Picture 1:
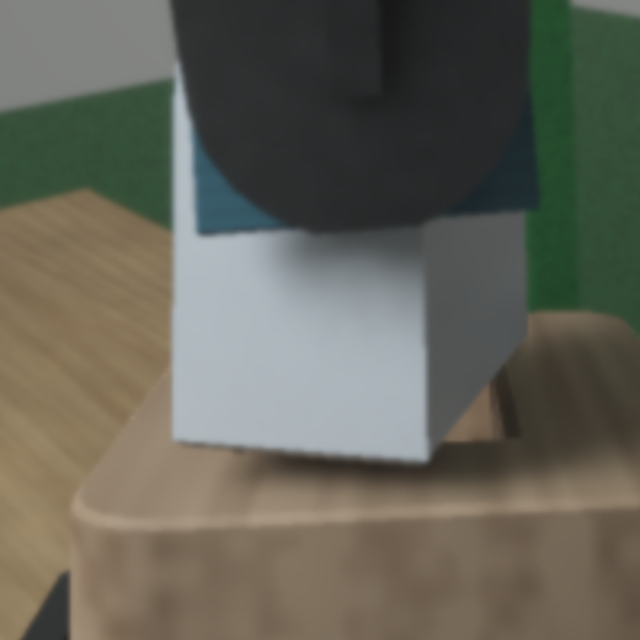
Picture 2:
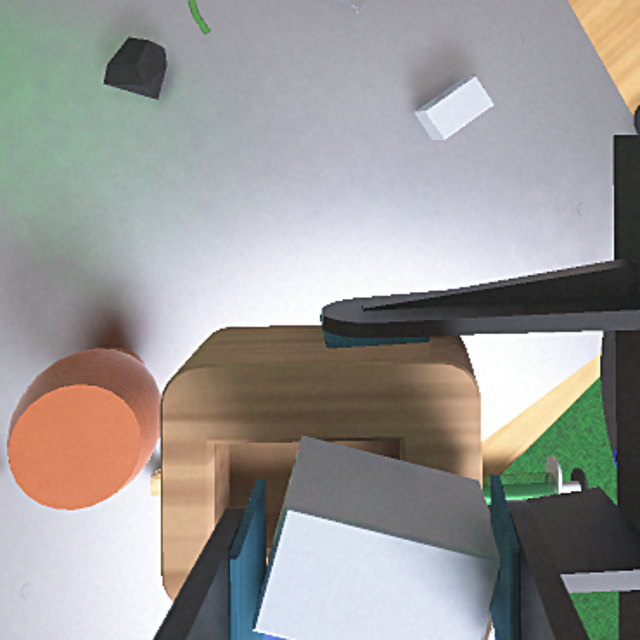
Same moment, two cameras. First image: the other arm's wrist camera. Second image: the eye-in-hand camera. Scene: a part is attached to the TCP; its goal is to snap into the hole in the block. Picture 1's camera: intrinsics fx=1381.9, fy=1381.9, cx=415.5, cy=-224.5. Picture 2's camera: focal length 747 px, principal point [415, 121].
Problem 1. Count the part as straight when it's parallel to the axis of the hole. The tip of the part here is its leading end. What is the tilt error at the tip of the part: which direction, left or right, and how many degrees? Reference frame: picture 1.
Left, 2°
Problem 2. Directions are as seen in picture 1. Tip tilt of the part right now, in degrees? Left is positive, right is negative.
+2°
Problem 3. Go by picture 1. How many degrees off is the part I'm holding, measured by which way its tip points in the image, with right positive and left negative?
-2°
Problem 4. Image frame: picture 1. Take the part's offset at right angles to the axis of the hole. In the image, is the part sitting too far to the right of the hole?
No
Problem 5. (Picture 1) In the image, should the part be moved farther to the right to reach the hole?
Yes
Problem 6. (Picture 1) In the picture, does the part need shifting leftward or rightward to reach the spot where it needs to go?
It needs shifting rightward.
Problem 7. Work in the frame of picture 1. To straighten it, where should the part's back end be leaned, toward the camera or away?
It should be leaned away from the camera.
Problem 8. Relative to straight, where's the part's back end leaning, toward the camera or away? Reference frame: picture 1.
It's leaning toward the camera.
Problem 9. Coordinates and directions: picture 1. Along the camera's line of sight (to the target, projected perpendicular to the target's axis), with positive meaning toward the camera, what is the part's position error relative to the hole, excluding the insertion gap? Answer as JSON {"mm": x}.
{"mm": 12.3}
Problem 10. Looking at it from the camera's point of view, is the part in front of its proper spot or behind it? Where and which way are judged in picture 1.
front
